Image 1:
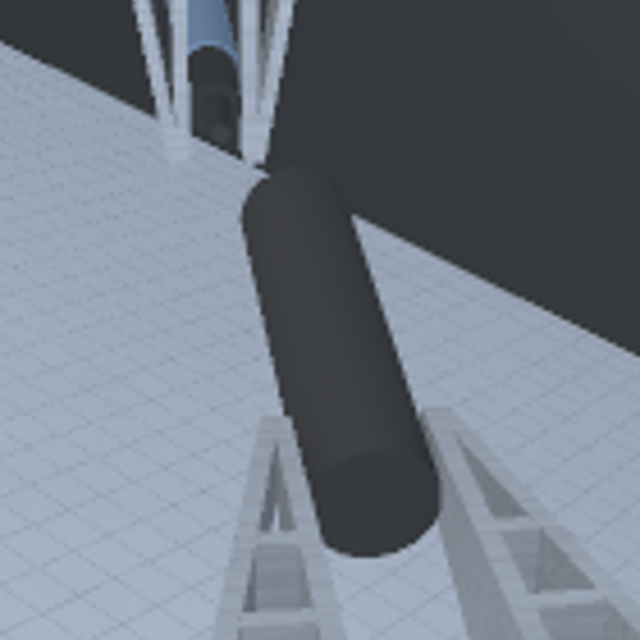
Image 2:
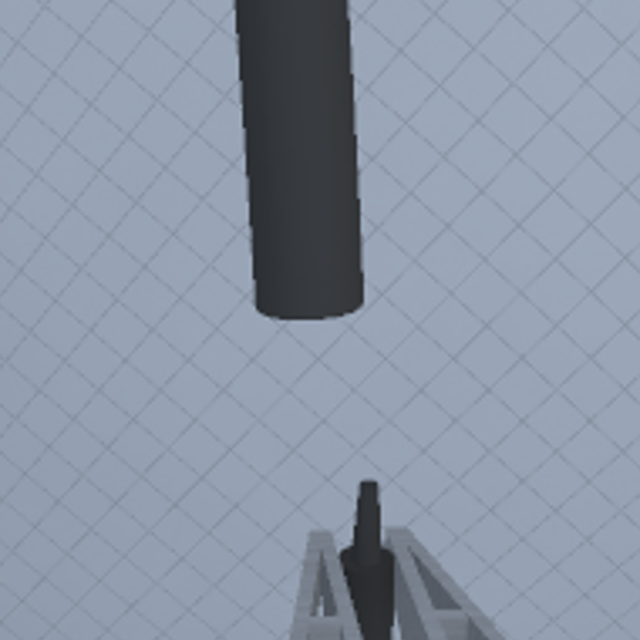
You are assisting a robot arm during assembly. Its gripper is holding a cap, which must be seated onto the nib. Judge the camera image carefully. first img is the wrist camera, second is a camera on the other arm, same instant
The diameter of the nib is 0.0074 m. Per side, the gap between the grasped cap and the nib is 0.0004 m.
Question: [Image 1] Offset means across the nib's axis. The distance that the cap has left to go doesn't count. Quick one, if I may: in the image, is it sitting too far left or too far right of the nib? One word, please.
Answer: right
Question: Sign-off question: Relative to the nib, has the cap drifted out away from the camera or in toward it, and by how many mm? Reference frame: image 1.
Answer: Out away from the camera, 3.5 mm
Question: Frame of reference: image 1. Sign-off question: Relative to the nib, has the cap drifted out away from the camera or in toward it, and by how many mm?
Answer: Out away from the camera, 3.5 mm
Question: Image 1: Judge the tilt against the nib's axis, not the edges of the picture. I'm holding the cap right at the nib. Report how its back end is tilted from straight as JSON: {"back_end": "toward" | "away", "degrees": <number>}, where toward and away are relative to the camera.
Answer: {"back_end": "away", "degrees": 8}
